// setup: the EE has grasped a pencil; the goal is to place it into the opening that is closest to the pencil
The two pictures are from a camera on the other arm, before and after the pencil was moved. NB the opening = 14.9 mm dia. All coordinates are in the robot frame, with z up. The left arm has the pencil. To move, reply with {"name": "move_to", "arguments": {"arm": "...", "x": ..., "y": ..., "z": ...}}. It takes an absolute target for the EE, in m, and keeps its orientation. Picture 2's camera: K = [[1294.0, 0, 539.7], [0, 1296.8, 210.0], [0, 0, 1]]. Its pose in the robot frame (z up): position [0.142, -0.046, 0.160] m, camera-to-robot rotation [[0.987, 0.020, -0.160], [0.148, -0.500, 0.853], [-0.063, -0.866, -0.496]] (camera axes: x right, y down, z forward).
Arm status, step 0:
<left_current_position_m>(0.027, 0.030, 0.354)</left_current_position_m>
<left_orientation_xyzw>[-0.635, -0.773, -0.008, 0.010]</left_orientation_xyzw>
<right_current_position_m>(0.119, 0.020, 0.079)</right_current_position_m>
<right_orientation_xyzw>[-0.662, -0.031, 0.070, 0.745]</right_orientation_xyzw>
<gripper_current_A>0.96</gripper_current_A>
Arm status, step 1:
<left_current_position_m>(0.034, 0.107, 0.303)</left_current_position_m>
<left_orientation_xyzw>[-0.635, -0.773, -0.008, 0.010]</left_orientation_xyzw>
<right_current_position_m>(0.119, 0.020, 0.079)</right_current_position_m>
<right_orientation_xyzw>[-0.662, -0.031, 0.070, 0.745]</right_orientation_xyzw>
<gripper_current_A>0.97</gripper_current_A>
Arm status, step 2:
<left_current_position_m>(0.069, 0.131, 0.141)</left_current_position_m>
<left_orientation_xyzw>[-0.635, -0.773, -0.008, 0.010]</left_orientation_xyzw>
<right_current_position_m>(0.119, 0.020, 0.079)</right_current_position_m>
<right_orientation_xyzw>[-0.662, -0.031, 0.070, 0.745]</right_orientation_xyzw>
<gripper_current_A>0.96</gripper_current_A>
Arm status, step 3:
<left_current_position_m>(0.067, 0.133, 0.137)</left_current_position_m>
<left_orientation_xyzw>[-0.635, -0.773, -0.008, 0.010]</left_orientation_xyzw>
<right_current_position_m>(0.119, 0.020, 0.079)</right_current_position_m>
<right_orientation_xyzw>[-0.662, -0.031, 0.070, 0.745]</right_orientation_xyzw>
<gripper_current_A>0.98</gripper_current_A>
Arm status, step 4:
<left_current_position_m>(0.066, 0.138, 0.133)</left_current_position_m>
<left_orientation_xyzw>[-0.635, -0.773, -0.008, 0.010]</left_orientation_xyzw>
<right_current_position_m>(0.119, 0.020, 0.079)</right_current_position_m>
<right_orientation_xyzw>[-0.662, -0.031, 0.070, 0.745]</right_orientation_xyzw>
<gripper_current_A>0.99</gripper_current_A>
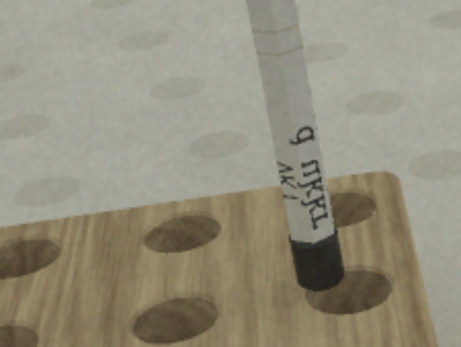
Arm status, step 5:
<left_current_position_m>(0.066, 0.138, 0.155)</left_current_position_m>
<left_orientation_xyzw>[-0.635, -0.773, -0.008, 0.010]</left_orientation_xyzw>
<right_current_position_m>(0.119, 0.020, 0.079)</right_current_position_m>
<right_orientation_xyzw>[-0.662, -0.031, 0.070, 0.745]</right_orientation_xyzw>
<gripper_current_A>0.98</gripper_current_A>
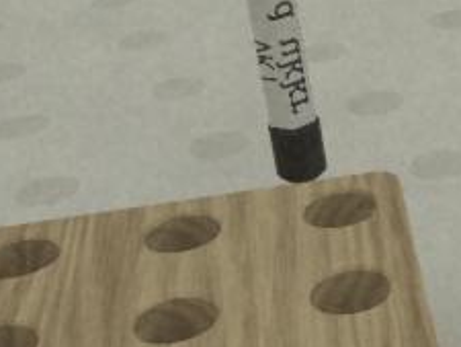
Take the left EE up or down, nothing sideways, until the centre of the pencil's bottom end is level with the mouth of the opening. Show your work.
Now at (0.066, 0.138, 0.155)
Move by (0.000, 0.000, -0.024)
x: 0.066 + 0.000 = 0.066
y: 0.138 + 0.000 = 0.138
z: 0.155 - 0.024 = 0.131
Answer: {"name": "move_to", "arguments": {"arm": "left", "x": 0.066, "y": 0.138, "z": 0.131}}
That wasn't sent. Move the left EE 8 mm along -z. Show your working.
Now at (0.066, 0.138, 0.155)
Move by (0.000, 0.000, -0.008)
x: 0.066 + 0.000 = 0.066
y: 0.138 + 0.000 = 0.138
z: 0.155 - 0.008 = 0.147
Answer: {"name": "move_to", "arguments": {"arm": "left", "x": 0.066, "y": 0.138, "z": 0.147}}
